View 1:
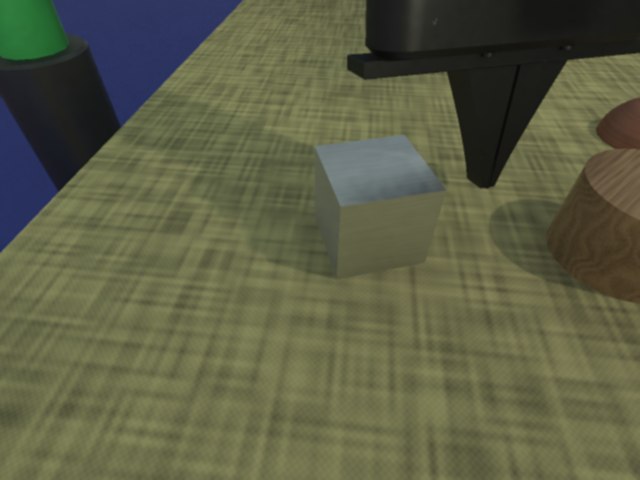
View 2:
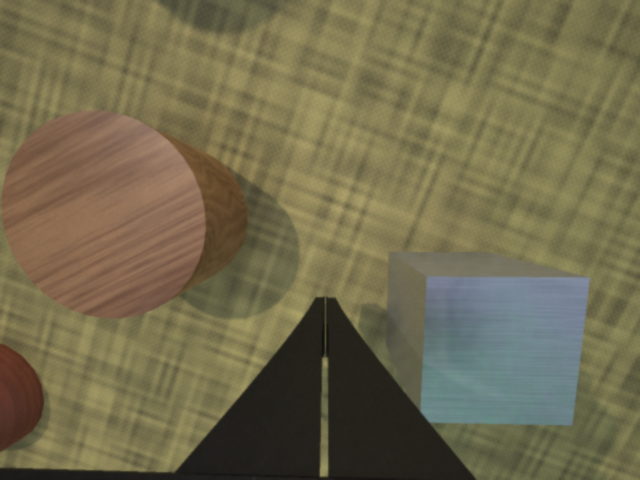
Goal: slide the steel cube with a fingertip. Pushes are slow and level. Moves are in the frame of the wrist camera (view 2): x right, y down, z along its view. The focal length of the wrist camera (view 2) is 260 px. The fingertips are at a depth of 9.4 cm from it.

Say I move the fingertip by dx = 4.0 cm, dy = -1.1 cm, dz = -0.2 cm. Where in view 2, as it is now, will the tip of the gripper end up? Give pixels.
(439, 283)

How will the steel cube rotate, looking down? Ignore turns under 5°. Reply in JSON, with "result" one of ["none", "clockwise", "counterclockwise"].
{"result": "clockwise"}
